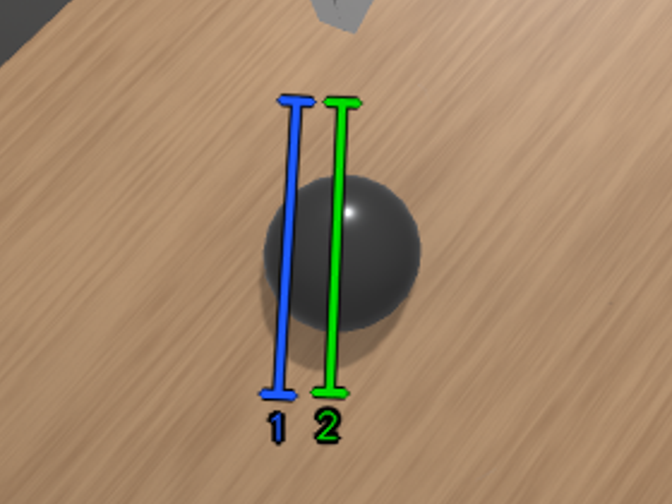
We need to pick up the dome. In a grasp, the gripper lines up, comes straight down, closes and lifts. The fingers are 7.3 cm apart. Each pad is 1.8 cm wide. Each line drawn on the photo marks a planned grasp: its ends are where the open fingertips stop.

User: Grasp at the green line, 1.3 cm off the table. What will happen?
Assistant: It slips out of the fingers as they lift.
